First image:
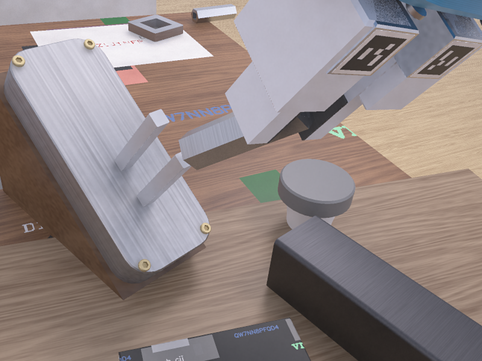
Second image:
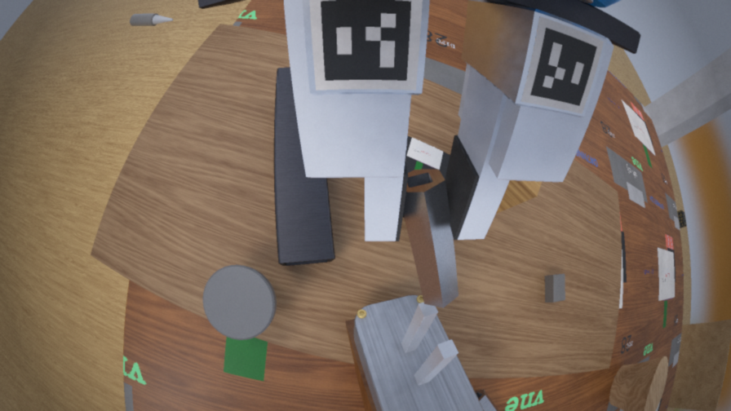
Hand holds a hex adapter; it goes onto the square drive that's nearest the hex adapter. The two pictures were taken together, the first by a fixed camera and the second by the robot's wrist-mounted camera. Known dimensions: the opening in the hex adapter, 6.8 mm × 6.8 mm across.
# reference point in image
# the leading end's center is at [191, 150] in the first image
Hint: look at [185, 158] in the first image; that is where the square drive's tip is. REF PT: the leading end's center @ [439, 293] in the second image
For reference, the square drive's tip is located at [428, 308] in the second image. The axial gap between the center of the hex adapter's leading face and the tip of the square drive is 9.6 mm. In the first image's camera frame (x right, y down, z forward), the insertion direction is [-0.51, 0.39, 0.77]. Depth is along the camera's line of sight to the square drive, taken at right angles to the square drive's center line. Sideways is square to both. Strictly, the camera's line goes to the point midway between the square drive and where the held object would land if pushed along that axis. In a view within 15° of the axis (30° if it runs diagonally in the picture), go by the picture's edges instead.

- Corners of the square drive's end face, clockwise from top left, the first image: [174, 154], [187, 149], [195, 162], [183, 168]
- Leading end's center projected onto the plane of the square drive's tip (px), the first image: [181, 161]
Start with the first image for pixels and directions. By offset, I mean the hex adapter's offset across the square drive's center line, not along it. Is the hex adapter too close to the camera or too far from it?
Too close
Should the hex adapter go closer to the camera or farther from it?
Farther
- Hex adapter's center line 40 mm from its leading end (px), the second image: [424, 204]
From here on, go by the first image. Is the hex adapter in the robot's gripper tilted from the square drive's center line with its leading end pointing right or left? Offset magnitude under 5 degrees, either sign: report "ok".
Left
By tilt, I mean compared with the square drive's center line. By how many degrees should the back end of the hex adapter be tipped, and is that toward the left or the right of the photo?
18°, toward the left.
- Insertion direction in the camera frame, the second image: [-0.06, 0.77, 0.63]
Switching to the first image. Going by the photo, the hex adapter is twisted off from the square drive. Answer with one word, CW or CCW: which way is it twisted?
CW
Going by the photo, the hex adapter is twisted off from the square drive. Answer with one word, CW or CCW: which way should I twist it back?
CCW
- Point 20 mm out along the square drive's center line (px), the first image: [209, 134]
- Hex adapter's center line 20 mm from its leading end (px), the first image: [234, 133]
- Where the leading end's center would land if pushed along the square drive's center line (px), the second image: [433, 305]
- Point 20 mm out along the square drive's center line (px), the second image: [441, 279]
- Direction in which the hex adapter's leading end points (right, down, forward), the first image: [-0.79, 0.26, 0.55]
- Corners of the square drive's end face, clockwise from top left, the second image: [418, 303], [432, 299], [438, 312], [424, 316]
